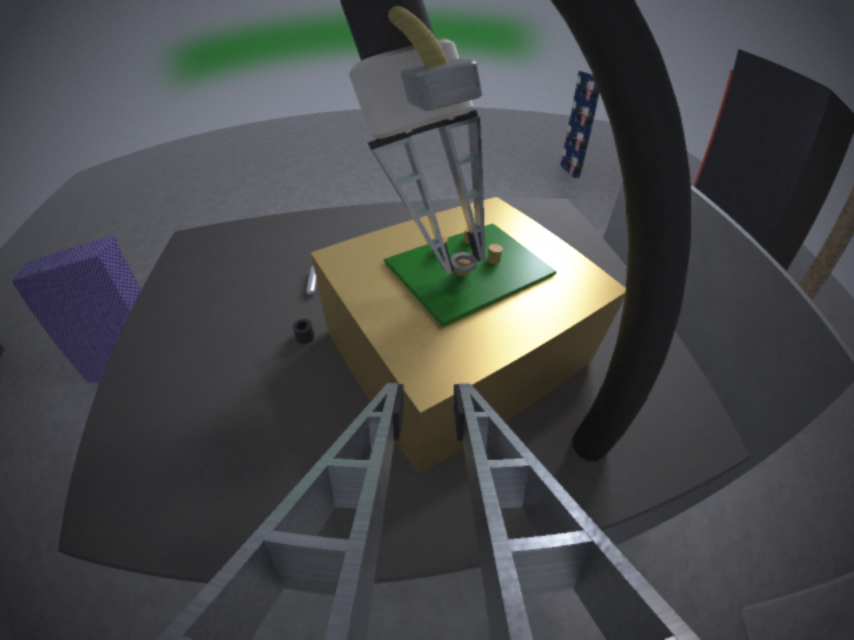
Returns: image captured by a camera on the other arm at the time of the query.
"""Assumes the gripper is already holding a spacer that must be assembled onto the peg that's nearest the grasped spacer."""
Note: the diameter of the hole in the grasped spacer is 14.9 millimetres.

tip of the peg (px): [464, 259]
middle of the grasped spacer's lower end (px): [463, 264]
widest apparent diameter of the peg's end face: 15 px
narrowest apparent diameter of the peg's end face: 9 px
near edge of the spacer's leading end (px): [462, 273]
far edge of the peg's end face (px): [464, 255]
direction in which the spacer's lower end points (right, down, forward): [0.05, 0.66, 0.75]
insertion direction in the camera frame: [-0.03, 0.69, 0.72]
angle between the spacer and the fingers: 19°
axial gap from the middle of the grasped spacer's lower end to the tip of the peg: 2.5 mm
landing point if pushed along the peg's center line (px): [463, 266]

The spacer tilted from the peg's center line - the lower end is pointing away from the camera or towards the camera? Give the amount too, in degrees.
away, 3°

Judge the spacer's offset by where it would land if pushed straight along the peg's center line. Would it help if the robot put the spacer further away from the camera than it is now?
Yes

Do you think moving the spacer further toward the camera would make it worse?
Yes

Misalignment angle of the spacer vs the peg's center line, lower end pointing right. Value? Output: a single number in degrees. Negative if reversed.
+5
